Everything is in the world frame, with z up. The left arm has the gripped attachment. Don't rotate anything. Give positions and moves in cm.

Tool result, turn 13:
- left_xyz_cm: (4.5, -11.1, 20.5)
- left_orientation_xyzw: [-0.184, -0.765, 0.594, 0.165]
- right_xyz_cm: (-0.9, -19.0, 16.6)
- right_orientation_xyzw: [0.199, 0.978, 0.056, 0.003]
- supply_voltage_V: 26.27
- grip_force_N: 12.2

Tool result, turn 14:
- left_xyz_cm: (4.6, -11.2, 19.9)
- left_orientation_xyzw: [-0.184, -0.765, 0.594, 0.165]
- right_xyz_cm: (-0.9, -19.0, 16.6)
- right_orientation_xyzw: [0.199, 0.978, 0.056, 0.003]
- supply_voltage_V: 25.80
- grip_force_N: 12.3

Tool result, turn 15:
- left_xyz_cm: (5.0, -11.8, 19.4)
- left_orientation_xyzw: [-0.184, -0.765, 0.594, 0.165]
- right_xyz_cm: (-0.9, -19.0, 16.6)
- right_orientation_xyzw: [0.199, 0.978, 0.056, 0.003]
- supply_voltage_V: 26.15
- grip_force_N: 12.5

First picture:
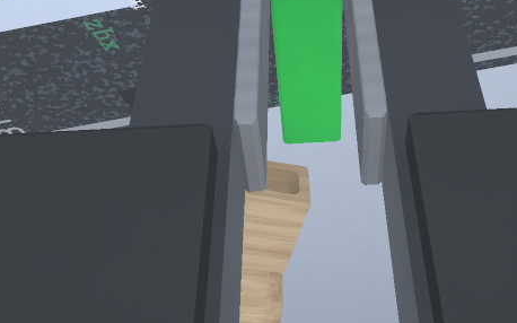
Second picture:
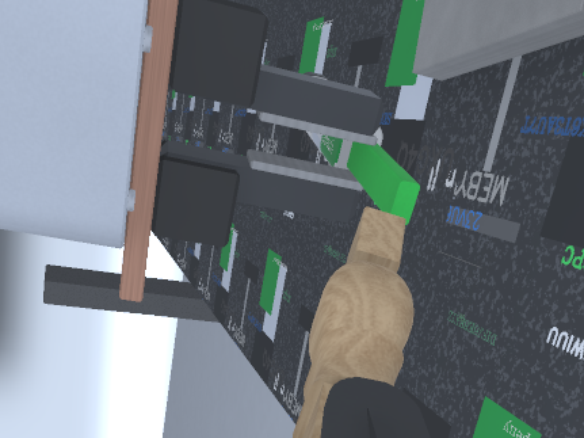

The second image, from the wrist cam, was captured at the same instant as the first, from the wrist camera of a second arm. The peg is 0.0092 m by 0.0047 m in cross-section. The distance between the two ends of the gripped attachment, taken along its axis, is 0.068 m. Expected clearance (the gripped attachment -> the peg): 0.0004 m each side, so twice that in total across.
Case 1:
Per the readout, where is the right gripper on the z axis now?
16.6 cm

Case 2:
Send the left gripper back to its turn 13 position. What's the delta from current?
(-0.5, 0.7, 1.1)
